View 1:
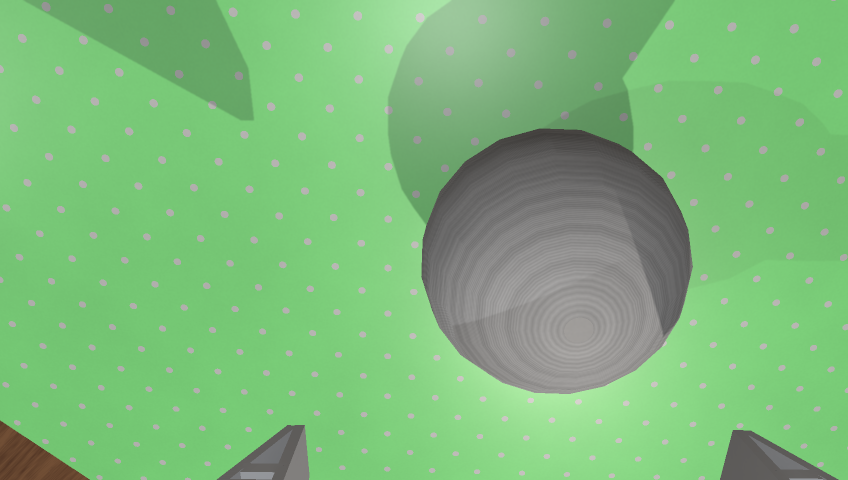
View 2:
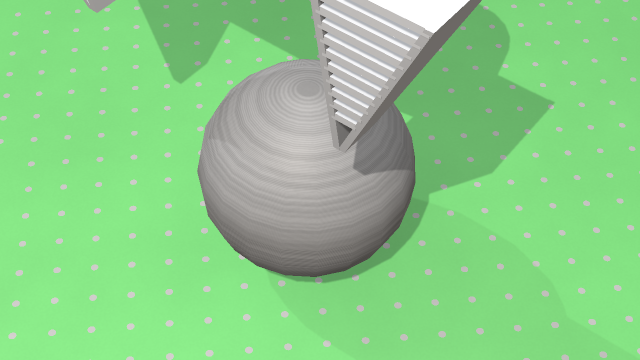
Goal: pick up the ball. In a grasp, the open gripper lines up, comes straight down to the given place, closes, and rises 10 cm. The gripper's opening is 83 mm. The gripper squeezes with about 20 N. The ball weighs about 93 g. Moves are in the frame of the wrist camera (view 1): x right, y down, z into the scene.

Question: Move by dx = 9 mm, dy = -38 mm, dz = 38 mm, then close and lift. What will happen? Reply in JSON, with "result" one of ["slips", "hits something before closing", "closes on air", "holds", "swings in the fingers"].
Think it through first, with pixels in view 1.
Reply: Open fingertips: (370, 255) and (691, 257)
Their height above the table: 32 mm
Way in: clear.
The fingers overlap it by 35 mm from their tips.
Width at the pads: 65 mm
Once gripped, the pads press on it head-on.
Weight: about 93 g
Center of mass: (550, 260), 1 mm horizontally from the middle of where it's gripped
The pads can hold that.
Answer: {"result": "holds"}

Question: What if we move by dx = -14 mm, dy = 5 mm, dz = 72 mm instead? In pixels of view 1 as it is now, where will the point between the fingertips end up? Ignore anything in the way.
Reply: (438, 391)

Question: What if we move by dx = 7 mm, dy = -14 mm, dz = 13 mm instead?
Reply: (539, 368)
